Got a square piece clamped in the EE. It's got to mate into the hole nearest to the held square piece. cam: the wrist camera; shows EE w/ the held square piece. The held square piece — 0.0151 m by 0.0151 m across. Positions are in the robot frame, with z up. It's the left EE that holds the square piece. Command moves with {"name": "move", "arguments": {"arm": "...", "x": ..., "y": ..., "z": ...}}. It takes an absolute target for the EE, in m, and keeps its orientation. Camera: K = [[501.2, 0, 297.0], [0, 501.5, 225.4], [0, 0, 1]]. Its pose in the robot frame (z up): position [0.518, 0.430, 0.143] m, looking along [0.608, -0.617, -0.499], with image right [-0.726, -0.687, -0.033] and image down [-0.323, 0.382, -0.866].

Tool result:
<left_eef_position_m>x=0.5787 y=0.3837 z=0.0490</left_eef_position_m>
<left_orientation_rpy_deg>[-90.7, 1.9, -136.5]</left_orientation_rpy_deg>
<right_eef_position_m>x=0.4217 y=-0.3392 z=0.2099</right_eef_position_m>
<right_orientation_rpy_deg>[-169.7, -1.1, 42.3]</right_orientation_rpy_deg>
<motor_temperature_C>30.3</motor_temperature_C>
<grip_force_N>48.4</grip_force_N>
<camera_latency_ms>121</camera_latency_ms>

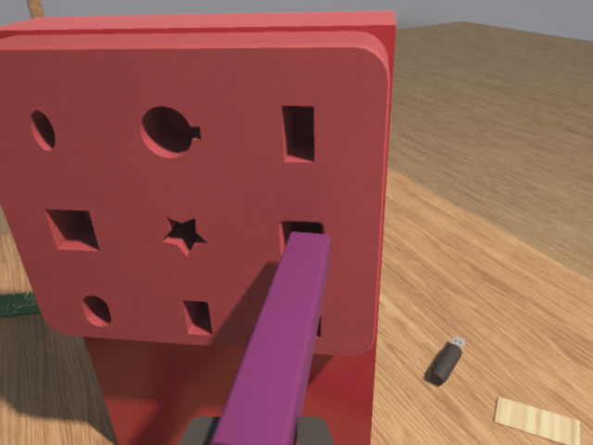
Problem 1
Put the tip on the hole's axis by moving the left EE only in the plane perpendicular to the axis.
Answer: {"name": "move", "arguments": {"arm": "left", "x": 0.5818, "y": 0.3859, "z": 0.0489}}
